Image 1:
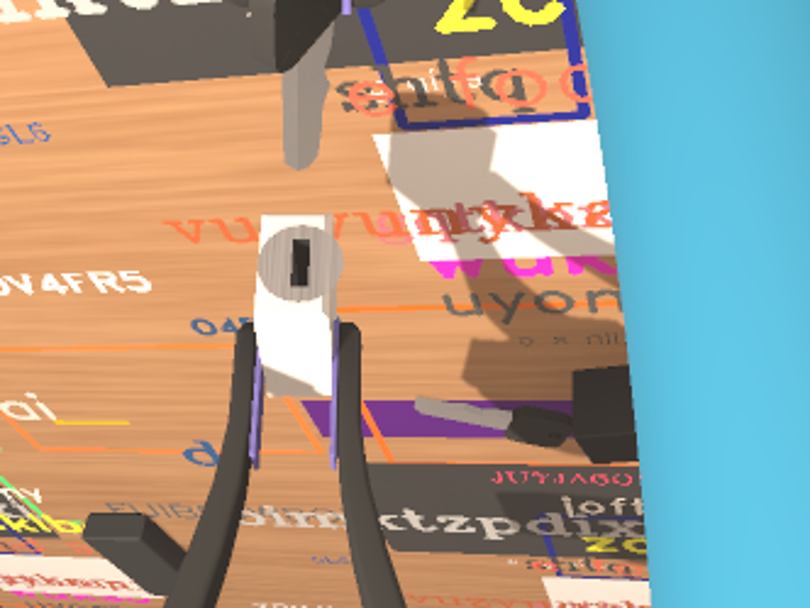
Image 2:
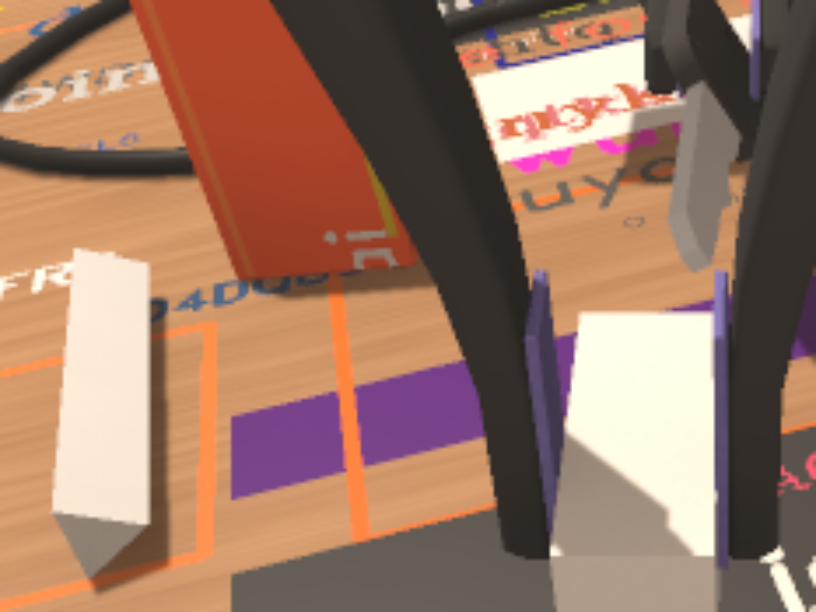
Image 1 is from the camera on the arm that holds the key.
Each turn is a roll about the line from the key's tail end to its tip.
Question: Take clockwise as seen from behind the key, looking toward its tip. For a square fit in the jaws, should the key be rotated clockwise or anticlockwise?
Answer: Anticlockwise

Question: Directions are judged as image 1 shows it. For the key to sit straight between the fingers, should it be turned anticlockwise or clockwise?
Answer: Anticlockwise

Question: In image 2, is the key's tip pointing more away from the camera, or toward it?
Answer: Toward
